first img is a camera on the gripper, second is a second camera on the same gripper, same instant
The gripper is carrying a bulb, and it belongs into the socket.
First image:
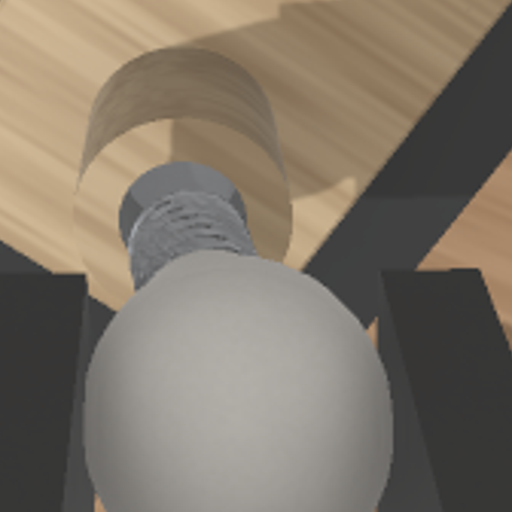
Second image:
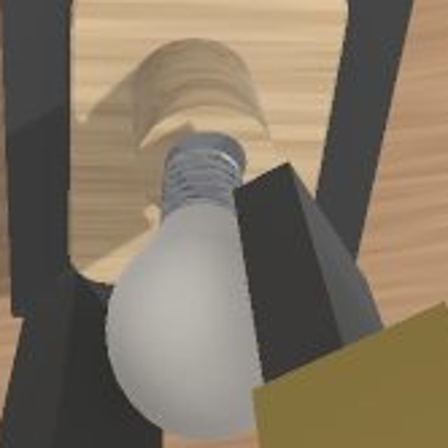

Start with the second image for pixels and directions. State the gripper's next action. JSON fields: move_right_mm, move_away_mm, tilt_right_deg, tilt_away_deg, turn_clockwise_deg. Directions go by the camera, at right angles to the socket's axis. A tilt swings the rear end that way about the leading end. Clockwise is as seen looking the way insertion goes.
{"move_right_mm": 0.9, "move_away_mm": 0.7, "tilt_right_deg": 7, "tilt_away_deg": -2, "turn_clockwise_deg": 0}
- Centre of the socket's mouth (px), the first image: (182, 221)
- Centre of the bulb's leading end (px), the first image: (188, 243)
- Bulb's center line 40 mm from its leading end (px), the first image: (257, 491)
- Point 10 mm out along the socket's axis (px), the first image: (183, 265)
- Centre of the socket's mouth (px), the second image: (205, 165)
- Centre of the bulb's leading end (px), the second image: (202, 176)
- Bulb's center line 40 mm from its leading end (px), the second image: (203, 391)
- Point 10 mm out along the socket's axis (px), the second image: (212, 203)
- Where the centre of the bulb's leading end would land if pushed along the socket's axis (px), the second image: (200, 163)
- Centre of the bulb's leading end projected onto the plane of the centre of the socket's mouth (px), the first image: (187, 228)
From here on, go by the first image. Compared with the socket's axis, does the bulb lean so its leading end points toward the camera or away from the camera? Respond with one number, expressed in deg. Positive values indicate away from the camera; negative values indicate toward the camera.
-1
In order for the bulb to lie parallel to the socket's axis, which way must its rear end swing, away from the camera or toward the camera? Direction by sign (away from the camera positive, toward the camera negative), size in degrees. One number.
-1
